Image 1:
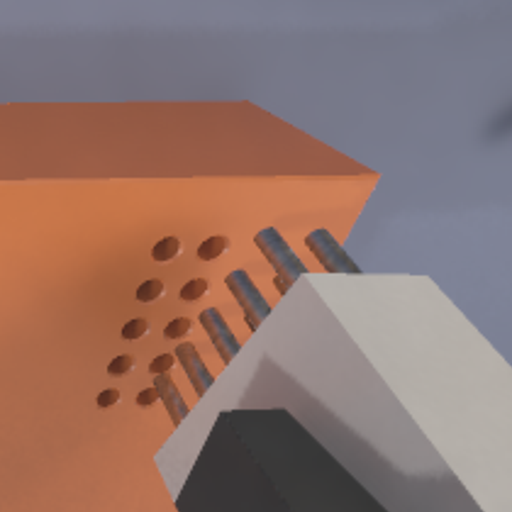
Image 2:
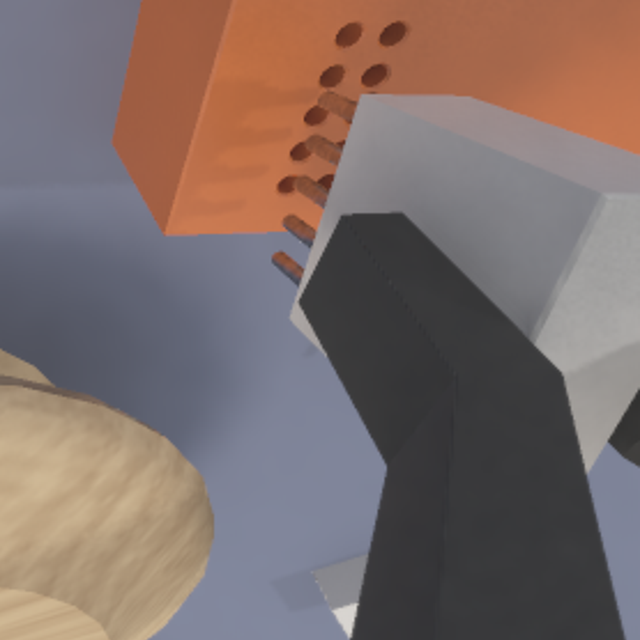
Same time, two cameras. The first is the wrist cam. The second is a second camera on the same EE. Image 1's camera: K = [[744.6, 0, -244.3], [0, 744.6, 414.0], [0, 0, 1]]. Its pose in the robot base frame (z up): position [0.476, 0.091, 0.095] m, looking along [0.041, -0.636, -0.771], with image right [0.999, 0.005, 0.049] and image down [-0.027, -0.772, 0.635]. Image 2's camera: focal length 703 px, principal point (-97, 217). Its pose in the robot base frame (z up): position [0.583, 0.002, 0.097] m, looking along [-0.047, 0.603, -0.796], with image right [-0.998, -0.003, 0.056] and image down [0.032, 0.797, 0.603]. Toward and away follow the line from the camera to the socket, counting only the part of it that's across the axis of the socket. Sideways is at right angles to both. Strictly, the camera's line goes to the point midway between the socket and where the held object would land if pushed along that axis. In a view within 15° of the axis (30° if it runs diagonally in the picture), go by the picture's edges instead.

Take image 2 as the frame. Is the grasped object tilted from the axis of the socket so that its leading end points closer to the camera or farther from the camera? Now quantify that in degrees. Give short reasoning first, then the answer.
If it were straight, the grasped object would be seen about 47° from end-on
It's seen about 40° from end-on
Its back end leans 47 - 40 = 7° closer to the camera, so its leading end points farther from the camera
=> Farther, 7°

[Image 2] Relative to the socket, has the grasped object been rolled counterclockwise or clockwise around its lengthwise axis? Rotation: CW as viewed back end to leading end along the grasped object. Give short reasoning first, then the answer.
Across its leading end, its midline runs from (296, 264) to (350, 91)
Matched to the socket, that would run from (300, 264) to (346, 91)
So it's rolled about 3° clockwise
=> Clockwise

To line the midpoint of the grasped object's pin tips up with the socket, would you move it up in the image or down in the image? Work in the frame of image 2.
Up

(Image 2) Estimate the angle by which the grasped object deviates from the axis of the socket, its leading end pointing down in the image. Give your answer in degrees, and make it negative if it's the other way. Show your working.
Leading end at (322, 183)
30 mm back along its center line: (546, 326)
If it were straight, that would be at (510, 382)
The difference has a component of 68.4 px up in the image
At about 14.07 px/mm, that's 68.4 / 14.07 = 4.9 mm
Its back end leans asin(4.9 / 30) = 9° that way, so its leading end points down in the image
=> 9
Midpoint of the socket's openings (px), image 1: (157, 330)
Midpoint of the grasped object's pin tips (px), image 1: (231, 314)
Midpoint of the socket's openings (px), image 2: (338, 116)
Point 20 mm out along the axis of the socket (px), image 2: (450, 215)
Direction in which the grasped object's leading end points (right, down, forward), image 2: [-0.06, -0.43, 0.90]
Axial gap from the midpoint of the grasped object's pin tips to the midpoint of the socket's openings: 5.9 mm
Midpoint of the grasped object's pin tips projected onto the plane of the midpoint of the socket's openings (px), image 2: (296, 156)
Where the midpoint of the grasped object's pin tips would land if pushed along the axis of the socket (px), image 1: (202, 286)
